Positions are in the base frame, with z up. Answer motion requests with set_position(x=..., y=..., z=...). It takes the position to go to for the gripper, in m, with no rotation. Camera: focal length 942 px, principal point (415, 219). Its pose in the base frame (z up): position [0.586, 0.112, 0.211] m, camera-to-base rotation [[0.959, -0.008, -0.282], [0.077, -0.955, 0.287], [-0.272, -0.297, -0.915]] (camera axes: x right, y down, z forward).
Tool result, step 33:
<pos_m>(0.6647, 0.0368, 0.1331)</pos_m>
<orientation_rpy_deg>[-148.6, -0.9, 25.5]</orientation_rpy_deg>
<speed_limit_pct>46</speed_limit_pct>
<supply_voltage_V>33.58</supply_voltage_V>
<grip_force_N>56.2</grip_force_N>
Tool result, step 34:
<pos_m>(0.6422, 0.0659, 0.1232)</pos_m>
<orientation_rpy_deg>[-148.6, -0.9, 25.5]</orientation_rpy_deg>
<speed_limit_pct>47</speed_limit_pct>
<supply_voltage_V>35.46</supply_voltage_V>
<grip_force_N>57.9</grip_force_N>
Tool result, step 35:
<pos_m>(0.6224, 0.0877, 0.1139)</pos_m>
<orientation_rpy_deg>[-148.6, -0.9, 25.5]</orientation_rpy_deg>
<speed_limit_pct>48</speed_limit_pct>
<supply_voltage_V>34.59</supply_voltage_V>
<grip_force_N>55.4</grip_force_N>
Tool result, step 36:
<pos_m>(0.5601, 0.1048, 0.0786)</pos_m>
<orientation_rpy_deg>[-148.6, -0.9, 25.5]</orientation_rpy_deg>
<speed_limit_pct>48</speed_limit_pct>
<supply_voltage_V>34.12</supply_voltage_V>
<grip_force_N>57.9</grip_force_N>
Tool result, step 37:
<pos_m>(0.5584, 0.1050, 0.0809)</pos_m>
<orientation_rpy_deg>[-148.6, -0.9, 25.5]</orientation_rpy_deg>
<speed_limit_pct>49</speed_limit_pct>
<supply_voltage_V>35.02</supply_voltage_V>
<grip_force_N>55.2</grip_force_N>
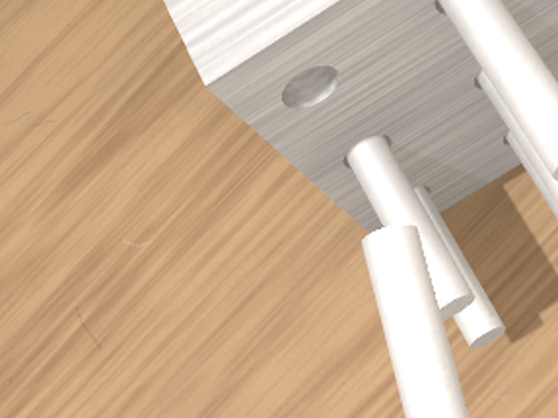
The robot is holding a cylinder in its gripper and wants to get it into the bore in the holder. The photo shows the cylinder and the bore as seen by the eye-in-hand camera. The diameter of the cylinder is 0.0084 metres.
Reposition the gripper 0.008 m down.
set_position(x=0.5584, y=0.1050, z=0.0729)
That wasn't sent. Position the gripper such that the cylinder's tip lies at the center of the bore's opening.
set_position(x=0.5408, y=0.1319, z=0.0754)
